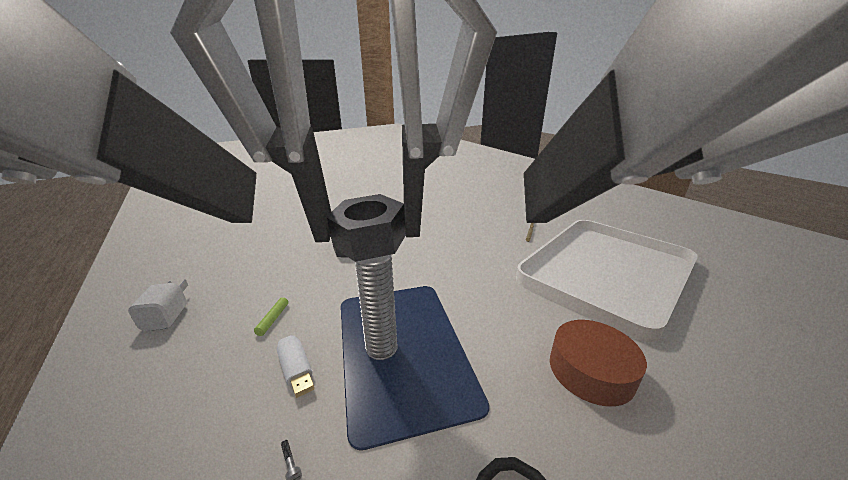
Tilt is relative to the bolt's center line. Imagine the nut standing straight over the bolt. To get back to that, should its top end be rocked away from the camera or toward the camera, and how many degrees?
Away from the camera, 3 degrees.
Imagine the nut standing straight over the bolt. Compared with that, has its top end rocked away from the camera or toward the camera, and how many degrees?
Toward the camera, 3 degrees.
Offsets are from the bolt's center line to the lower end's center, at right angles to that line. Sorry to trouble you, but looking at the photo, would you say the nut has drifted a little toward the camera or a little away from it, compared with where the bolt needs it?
toward
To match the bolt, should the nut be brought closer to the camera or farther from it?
Farther
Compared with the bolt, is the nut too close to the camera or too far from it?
Too close
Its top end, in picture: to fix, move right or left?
right
